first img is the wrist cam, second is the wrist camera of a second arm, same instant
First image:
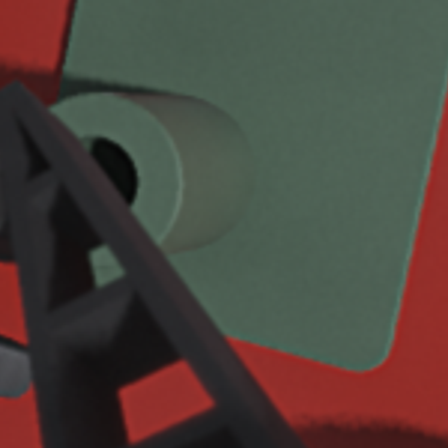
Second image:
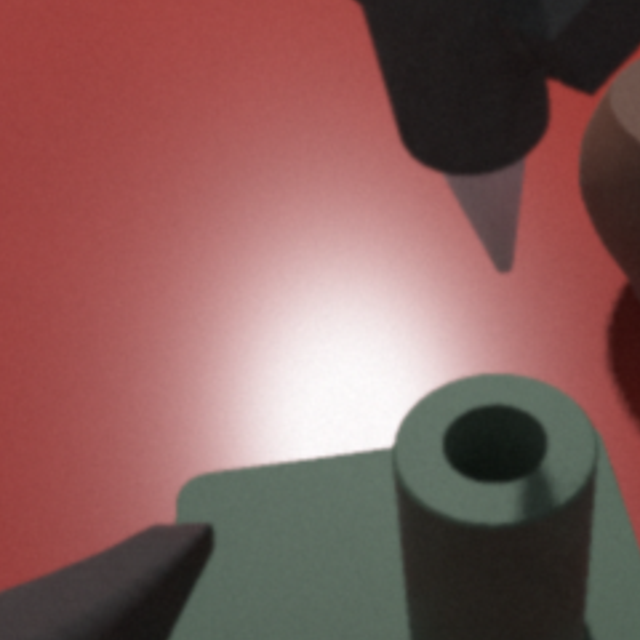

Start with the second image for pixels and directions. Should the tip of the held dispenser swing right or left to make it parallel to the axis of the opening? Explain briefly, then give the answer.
Tip at (504, 266)
30 mm back along its center line: (464, 68)
If it were straight, that would be at (503, 8)
The difference has a component of 39.0 px left
At about 11.39 px/mm, that's 39.0 / 11.39 = 3.4 mm
Its tail end leans asin(3.4 / 30) = 7° that way, so its tip points right
Answer: Left
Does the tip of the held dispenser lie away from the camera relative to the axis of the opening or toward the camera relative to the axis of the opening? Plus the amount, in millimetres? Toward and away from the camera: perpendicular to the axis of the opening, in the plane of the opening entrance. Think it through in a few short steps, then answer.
The second image: tip at (504, 266), opening at (495, 442)
The first image: tip at (139, 235), opening at (93, 181)
Let g be the gap along the axis, d the offset away from the second image's camera, and s the offset to the right in the second image
s ≈ 1.1 mm
In the second image it looks 18.8 mm out along the axis: 0.67 g + 0.74 d = 18.8
In the first image it looks -4.3 mm out along the axis: 0.34 g - 0.82 d + 0.45 s = -4.3
Solving: g = 14.8 mm, d = 12.0 mm
Answer: Away, 12.0 mm
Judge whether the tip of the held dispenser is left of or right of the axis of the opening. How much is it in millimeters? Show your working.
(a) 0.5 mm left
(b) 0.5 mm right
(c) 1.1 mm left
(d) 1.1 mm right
Tip at (504, 266), opening at (495, 442)
Gap along the axis ≈ 14.8 mm
Pushed straight in, it lands at (504, 365)
Its miss has a component of 9.4 px right
Scale that way ≈ 8.93 px/mm
Offset = 9.4 / 8.93 = 1.1 mm
Answer: d
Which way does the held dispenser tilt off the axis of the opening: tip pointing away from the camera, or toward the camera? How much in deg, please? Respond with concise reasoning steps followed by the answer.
If it were straight, the held dispenser would be seen about 51° from end-on
It's seen about 35° from end-on
Its tail end leans 51 - 35 = 16° toward the camera, so its tip points away from the camera
Answer: Away, 16°
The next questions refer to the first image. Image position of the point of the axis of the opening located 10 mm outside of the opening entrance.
(64, 184)
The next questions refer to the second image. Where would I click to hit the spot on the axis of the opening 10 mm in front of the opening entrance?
(494, 376)
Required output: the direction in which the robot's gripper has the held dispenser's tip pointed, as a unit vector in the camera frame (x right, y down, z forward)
[0.08, 0.56, 0.82]
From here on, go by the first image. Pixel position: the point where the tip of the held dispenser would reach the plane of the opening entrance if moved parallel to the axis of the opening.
(179, 227)
